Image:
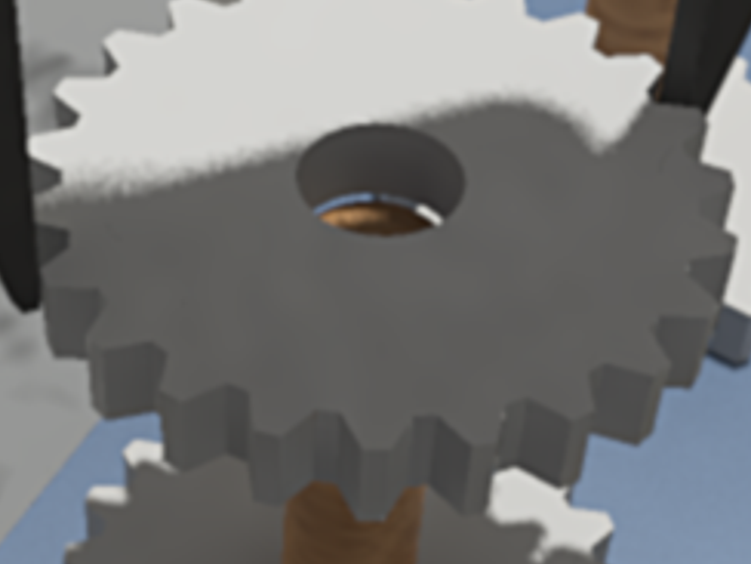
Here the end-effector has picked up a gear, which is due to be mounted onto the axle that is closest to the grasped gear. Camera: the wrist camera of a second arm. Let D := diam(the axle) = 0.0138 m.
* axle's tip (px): [374, 253]
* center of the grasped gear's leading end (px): [375, 250]
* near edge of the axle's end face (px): [369, 309]
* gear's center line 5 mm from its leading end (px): [378, 207]
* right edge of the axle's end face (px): [453, 259]
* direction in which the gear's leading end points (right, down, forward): [-0.03, 0.67, 0.74]
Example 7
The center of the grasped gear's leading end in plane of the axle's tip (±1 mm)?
yes
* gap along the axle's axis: 0.4 mm
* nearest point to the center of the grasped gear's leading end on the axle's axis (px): [374, 250]
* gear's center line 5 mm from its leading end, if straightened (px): [378, 207]
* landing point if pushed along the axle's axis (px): [374, 253]
